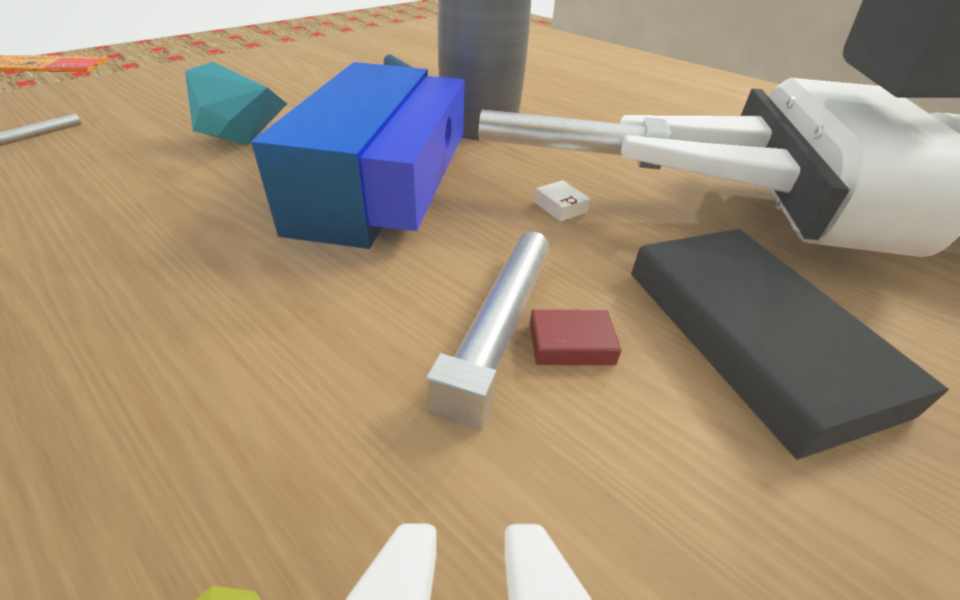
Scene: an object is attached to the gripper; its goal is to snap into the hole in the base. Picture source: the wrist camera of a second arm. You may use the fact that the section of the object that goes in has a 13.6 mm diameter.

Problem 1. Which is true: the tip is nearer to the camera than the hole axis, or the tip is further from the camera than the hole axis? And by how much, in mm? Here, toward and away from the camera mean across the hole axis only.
Hard to tell from this view: somewhere between 9.0 mm nearer and 2.0 mm further. A closer look or another angle would help.
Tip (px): [481, 125]
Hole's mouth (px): [448, 132]
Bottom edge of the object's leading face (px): [479, 140]
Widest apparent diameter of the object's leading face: 31 px
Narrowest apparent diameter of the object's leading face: 4 px
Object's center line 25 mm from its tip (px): [534, 130]
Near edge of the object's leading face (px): [479, 124]
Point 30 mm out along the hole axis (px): [510, 139]
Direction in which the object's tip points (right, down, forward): [-0.99, -0.14, 0.09]
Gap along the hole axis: 15.6 mm
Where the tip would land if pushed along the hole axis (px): [448, 121]
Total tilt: 0°
